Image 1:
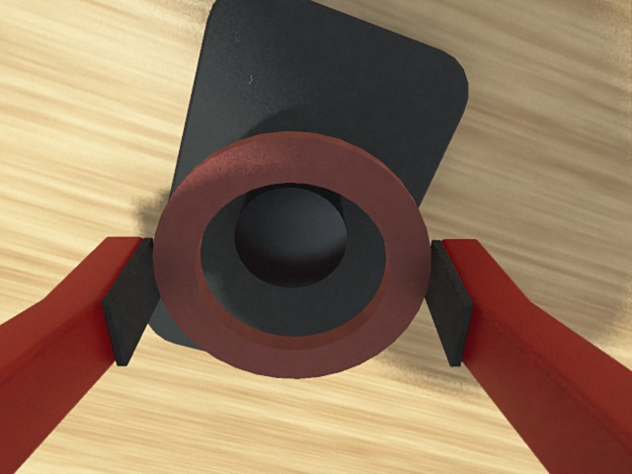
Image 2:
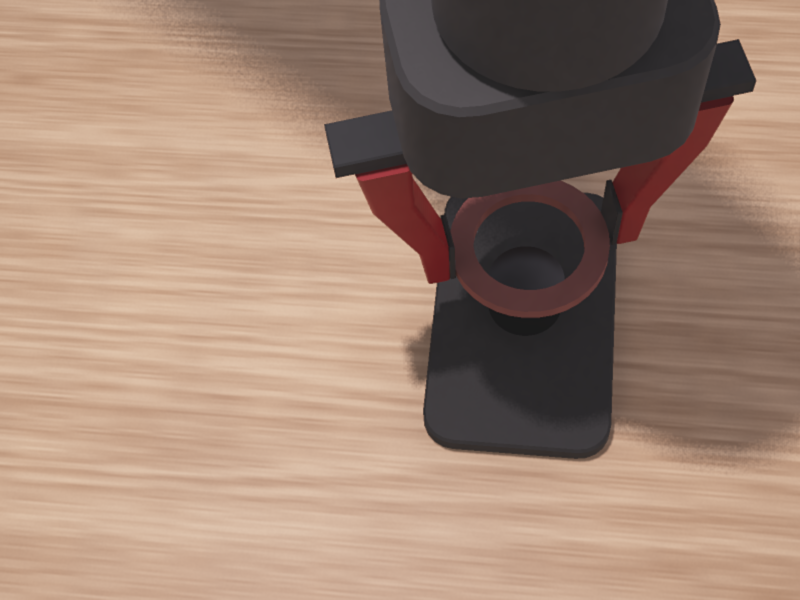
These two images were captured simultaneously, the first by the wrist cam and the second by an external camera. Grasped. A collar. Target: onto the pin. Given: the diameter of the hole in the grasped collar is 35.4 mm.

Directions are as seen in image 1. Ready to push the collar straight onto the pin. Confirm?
Yes. It's lined up and straight, so push it straight on.
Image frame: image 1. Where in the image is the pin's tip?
(290, 240)
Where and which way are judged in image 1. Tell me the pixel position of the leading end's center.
(293, 262)
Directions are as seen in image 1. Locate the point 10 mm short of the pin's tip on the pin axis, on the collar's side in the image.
(289, 262)
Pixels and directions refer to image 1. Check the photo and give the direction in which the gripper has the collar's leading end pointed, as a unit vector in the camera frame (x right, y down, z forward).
[-0.01, -0.45, 0.90]
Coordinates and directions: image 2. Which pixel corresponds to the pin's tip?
(526, 279)
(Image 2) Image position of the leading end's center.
(528, 247)
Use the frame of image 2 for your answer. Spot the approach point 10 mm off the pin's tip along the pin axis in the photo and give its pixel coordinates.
(527, 263)
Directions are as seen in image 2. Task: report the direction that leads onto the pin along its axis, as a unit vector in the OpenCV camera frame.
[0.06, 0.48, 0.88]
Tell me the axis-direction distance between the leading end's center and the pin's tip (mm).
15.0
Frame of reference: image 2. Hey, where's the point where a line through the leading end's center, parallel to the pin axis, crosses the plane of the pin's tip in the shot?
(527, 270)
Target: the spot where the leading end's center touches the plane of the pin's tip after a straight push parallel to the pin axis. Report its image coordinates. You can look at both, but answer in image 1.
(295, 228)
